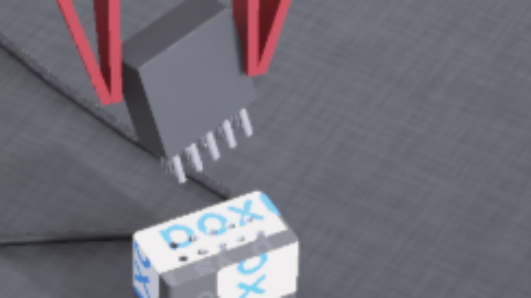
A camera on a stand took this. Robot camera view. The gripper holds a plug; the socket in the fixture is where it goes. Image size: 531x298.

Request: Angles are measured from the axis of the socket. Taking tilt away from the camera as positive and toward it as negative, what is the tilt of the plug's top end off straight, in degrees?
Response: +3°
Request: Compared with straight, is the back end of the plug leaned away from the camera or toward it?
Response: Away from the camera
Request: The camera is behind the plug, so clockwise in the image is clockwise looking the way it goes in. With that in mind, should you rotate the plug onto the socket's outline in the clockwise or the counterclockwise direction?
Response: Rotate it in the clockwise direction.
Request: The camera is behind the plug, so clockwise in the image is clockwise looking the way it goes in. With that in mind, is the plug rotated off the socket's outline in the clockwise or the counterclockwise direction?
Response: It's rotated off in the counterclockwise direction.
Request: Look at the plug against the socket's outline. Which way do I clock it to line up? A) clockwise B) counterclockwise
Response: A
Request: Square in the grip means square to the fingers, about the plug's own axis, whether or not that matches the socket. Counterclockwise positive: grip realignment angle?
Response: -21°
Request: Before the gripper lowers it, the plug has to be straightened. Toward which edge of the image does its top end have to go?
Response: Right
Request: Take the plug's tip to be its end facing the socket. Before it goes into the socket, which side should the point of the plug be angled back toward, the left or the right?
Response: It should be angled back toward the left.
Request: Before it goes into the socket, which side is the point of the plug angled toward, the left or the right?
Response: It's angled toward the right.
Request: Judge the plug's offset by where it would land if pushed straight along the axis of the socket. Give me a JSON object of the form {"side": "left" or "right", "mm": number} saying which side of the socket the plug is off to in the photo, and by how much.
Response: {"side": "left", "mm": 1.6}
